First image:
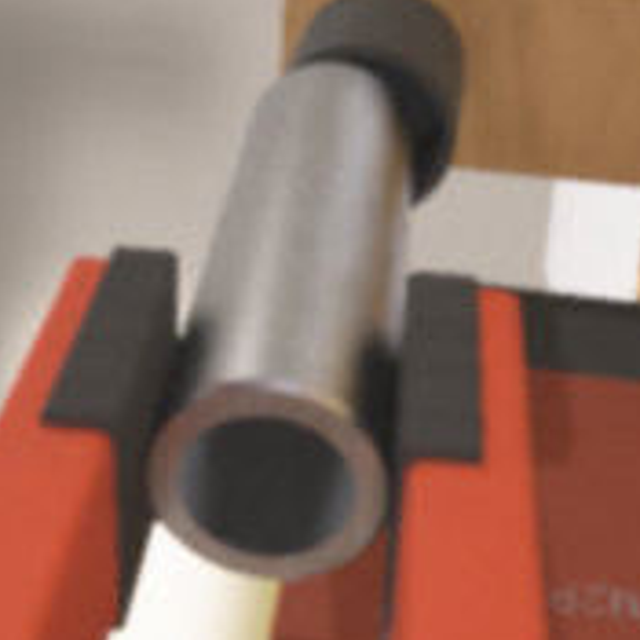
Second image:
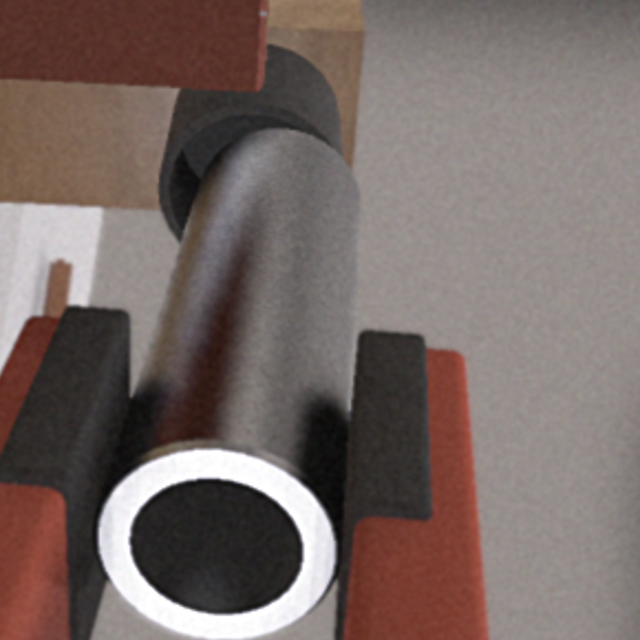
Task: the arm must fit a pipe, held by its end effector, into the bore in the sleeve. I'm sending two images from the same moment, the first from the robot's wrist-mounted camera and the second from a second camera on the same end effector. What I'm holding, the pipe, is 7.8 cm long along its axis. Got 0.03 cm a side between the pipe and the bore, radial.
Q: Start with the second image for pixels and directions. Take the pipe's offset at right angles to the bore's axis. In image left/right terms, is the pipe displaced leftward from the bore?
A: No

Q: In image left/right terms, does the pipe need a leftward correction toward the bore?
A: Yes

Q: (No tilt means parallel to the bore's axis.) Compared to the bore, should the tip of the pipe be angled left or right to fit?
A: Left.
